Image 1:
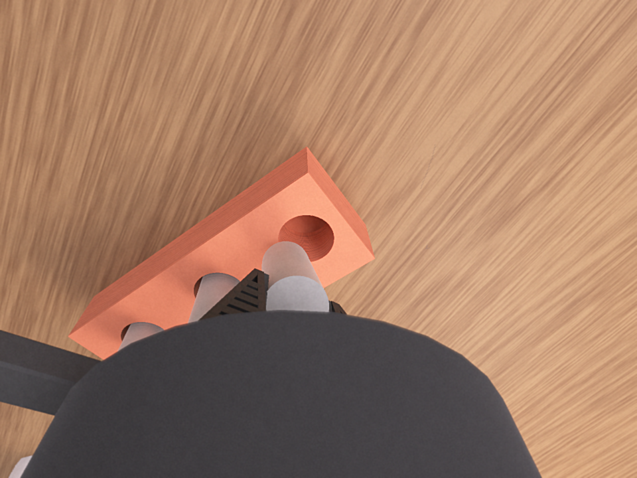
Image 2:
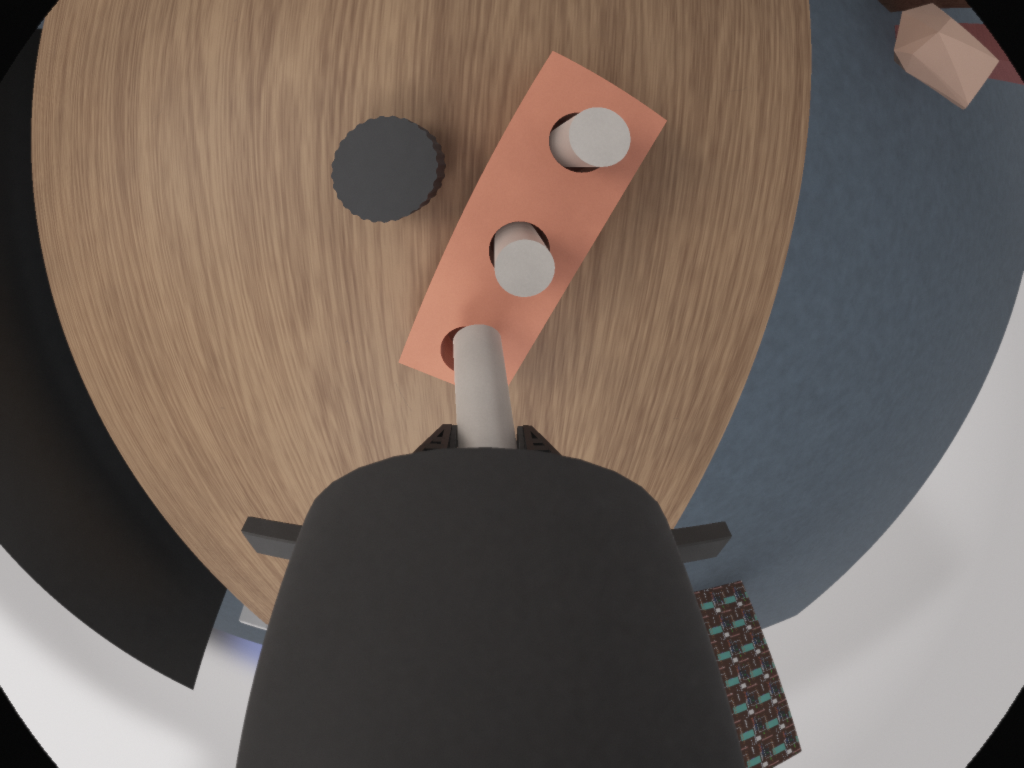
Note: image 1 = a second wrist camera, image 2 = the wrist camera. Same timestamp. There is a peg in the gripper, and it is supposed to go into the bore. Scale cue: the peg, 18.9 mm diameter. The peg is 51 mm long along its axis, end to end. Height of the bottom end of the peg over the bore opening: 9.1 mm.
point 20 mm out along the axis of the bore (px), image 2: (464, 375)
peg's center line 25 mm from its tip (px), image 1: (289, 282)
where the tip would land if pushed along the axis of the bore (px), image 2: (478, 331)
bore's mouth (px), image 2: (467, 351)
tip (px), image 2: (477, 341)

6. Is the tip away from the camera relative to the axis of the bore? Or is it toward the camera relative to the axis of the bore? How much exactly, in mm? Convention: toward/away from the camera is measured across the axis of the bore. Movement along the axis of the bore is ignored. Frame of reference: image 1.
6.1 mm away

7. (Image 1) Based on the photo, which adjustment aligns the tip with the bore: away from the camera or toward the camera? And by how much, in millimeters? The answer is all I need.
6.1 mm toward
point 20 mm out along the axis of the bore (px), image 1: (307, 268)
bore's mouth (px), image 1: (306, 239)
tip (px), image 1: (285, 264)

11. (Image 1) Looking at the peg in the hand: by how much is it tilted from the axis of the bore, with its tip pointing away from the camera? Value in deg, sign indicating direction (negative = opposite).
22.0

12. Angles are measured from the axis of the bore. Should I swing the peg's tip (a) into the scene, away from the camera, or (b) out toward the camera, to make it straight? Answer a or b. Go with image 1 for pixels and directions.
b
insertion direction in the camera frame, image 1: [-0.04, -0.54, 0.84]

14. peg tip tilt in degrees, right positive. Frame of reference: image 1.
-4.8

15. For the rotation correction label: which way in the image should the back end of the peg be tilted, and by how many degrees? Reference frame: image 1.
Left, 4.8°
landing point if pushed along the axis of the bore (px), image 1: (286, 251)

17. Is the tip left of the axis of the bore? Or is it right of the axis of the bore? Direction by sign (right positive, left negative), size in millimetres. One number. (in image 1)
-8.4

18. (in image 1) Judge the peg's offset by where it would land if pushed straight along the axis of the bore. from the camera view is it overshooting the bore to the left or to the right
to the left

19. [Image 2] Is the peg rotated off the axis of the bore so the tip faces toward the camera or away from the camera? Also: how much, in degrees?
21.1° toward

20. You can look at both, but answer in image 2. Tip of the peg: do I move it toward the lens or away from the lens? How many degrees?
Away from the lens, 21.1°
